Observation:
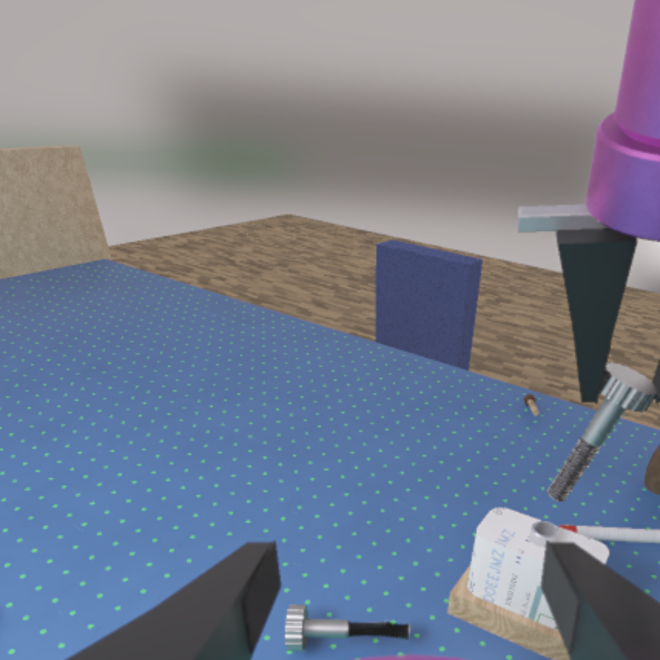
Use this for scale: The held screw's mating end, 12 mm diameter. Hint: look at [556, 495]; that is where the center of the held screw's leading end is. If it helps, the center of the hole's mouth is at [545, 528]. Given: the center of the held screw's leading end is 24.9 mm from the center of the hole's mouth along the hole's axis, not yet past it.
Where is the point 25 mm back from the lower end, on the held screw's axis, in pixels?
[578, 460]
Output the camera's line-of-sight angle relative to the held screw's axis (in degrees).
62
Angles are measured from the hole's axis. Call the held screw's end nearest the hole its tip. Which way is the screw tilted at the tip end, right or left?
Left
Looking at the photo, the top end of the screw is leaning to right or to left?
right
